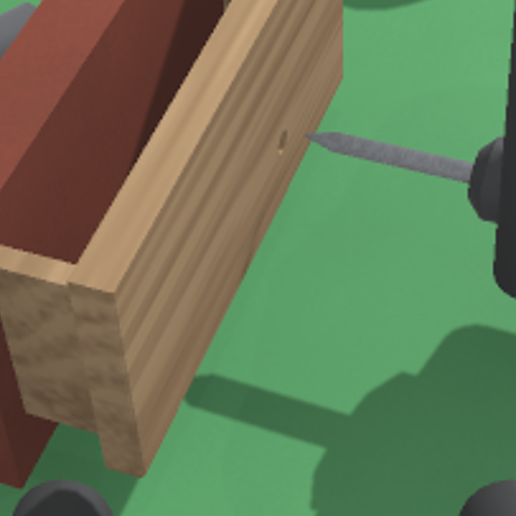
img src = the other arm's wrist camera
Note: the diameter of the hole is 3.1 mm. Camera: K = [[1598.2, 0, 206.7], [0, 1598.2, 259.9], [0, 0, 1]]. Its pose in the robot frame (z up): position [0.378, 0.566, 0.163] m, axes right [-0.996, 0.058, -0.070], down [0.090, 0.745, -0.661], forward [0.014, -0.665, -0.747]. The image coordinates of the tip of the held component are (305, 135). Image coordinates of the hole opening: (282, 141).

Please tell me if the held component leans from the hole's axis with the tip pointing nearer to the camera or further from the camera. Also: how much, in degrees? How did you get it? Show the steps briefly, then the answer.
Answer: Tip at (305, 135)
20 mm back along its center line: (453, 169)
If it were straight, that would be at (453, 168)
The difference has a component of 0.4 px nearer to the camera
At about 1.3 px/mm, that's 0.4 / 1.3 = 0.3 mm
Its back end leans asin(0.3 / 20) = 1° that way, so its tip points further from the camera
Answer: further, 1°
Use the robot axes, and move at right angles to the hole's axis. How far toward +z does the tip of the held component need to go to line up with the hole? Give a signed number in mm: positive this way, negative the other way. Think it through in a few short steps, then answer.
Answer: Move toward the bottom of the picture ≈ 1.5 mm, along [0.31, 0.65, -0.69]
Move further from the camera ≈ -1.3 mm, along [-0.29, -0.63, -0.72]
z: 1.5 × -0.69 + -1.3 × -0.72 = -0.1 mm
Answer: -0.1
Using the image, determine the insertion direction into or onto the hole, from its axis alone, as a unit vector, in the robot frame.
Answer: [0.91, -0.43, 0.00]
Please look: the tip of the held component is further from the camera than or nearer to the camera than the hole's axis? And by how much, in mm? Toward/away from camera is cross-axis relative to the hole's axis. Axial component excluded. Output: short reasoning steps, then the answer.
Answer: Tip at (305, 135), hole at (282, 141)
Gap along the axis ≈ 2.5 mm
Pushed straight in, it lands at (287, 131)
Its miss has a component of 2.7 px further from the camera
Scale that way ≈ 2.04 px/mm
Offset = 2.7 / 2.04 = 1.3 mm
Answer: further, 1.3 mm
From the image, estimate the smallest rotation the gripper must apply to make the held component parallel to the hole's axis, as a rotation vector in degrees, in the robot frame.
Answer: [0, 0, 1]
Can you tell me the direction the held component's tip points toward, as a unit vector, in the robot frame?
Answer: [0.90, -0.44, -0.01]
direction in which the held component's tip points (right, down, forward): [-0.92, -0.24, 0.31]
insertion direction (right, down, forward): [-0.93, -0.24, 0.30]
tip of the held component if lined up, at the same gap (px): (300, 145)
